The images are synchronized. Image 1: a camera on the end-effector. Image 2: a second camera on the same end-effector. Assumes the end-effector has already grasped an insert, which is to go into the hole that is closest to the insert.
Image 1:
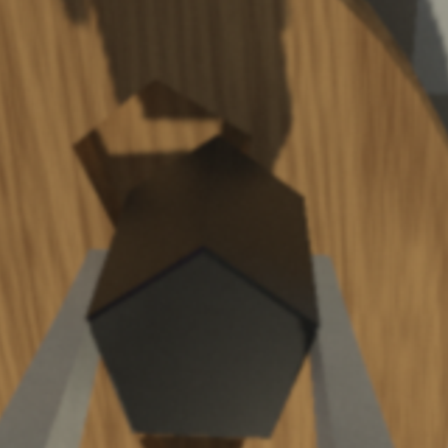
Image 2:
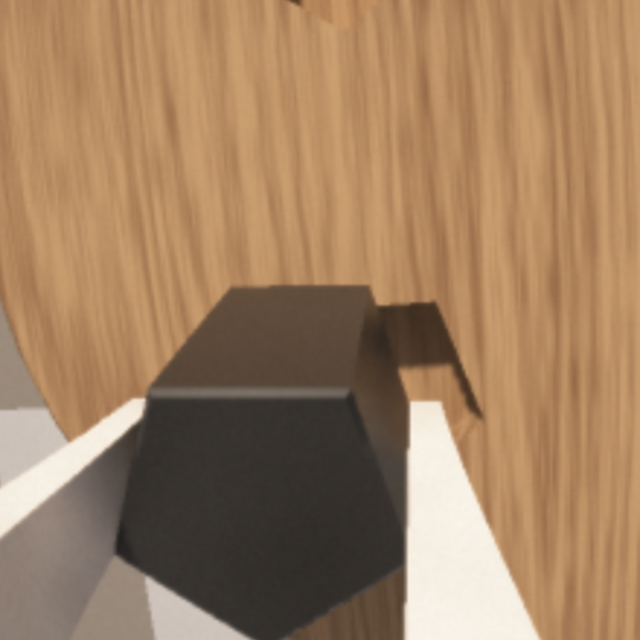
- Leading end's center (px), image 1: [215, 218]
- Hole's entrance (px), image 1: [164, 168]
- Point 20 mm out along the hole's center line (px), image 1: [155, 212]
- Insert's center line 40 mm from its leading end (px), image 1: [205, 323]
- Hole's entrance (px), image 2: [375, 397]
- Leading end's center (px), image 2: [303, 375]
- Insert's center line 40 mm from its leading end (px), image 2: [267, 481]
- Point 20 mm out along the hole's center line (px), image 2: [369, 435]
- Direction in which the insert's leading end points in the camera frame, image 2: [0.00, -0.38, 0.92]
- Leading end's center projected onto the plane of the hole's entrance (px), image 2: [309, 360]
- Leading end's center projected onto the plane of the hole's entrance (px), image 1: [217, 197]

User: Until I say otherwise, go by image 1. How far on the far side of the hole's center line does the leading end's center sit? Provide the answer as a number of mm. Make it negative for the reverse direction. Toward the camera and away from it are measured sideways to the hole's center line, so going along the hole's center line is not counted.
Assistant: 5.1

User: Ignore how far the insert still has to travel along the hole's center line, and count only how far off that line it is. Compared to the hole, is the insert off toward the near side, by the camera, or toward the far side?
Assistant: Toward the far side, 5.1 mm.

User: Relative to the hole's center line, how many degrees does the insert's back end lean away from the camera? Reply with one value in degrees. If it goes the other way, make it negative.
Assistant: -3

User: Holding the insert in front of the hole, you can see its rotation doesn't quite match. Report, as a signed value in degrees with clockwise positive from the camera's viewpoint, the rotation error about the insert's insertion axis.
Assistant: +5 degrees
